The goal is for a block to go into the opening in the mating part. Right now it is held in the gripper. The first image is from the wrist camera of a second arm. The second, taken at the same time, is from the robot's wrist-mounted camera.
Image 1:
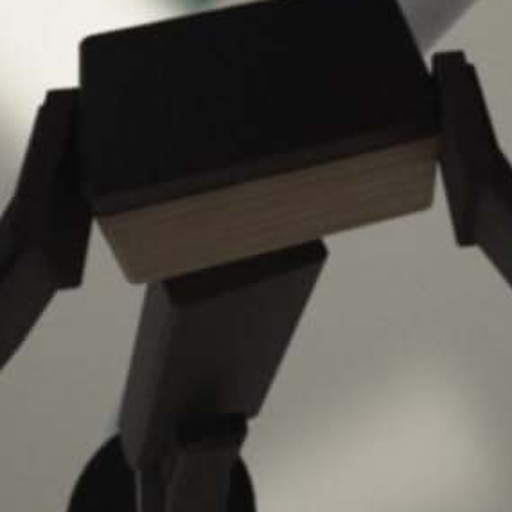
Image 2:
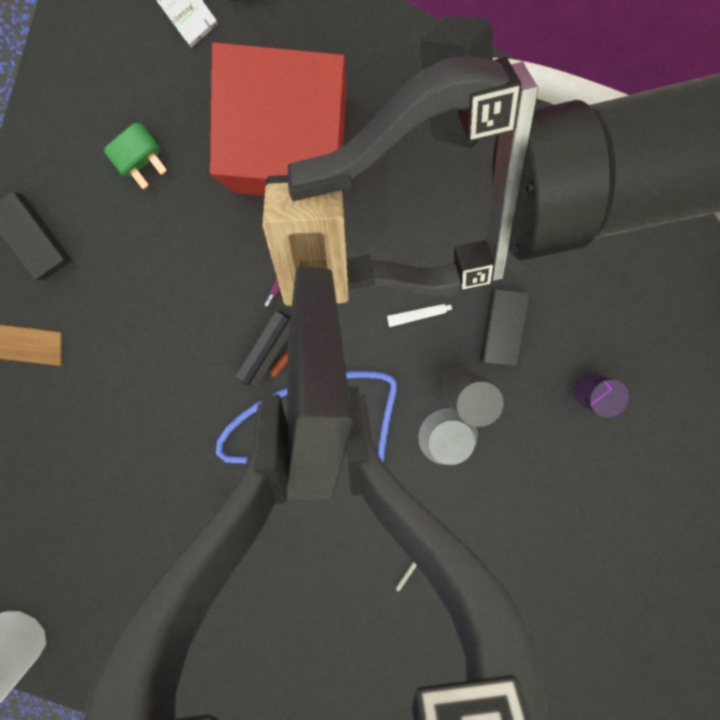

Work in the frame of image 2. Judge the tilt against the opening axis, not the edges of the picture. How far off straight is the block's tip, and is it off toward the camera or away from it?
19°, away from the camera
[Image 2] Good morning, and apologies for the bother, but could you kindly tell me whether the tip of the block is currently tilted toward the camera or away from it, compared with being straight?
Away
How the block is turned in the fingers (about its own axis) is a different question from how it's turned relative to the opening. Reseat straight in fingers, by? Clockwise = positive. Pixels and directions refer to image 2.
-14°
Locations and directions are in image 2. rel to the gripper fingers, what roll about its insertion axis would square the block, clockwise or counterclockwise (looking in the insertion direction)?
counterclockwise
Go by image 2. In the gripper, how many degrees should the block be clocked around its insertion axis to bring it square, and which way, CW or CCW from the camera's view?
14° CCW
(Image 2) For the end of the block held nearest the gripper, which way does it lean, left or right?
right
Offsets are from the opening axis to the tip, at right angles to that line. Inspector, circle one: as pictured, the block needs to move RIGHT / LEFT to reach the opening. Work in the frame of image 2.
Right
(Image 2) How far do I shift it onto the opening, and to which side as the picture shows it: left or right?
1 mm to the right
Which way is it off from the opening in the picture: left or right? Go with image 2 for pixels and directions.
Left
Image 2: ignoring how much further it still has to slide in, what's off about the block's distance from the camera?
it's too close
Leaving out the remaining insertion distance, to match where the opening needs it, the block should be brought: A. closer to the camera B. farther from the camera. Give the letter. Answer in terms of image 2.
B
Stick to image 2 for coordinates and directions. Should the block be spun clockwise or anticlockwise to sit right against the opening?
anticlockwise
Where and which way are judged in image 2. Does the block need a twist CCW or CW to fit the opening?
It needs a 14° twist CCW.
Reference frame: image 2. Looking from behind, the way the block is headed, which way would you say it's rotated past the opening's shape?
Clockwise.
